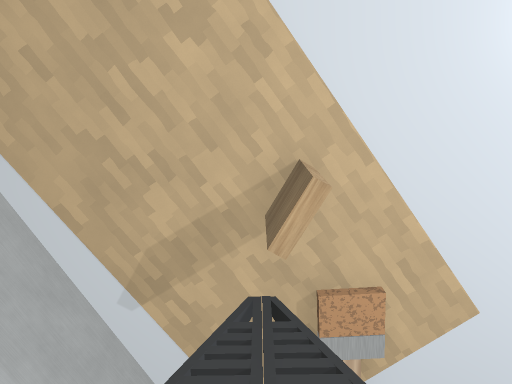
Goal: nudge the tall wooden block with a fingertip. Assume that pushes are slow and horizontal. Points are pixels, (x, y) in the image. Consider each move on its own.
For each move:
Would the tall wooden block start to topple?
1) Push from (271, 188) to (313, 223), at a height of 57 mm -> Yes.
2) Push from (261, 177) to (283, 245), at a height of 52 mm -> Yes.
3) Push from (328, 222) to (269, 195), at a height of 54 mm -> Yes.
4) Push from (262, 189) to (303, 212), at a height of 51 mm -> Yes.
